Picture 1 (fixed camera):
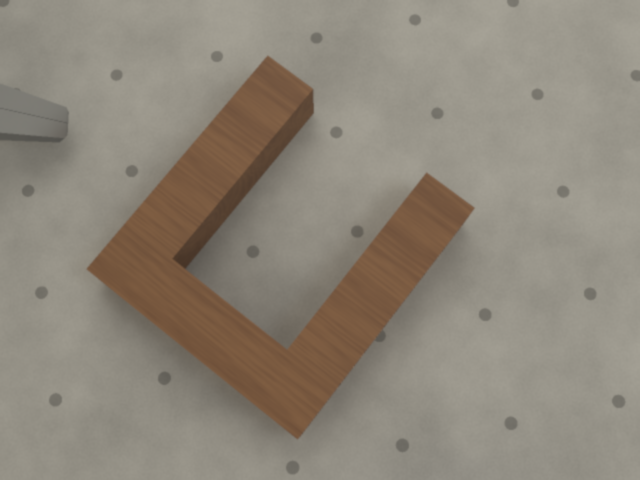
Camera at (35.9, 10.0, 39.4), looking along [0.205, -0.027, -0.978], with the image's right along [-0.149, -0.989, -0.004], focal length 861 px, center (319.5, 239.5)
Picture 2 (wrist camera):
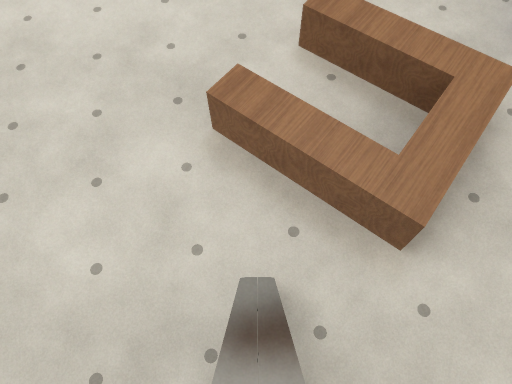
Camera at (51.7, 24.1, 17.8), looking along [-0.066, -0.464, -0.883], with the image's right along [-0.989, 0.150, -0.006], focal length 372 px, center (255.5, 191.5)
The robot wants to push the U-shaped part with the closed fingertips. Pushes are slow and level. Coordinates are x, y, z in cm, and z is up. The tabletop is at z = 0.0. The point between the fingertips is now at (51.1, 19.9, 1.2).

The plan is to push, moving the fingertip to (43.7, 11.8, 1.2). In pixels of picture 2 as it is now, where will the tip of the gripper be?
(364, 120)

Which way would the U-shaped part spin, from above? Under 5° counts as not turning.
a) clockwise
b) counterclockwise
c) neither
c

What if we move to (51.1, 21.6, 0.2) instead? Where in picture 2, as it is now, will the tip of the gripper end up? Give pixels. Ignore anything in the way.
(263, 326)
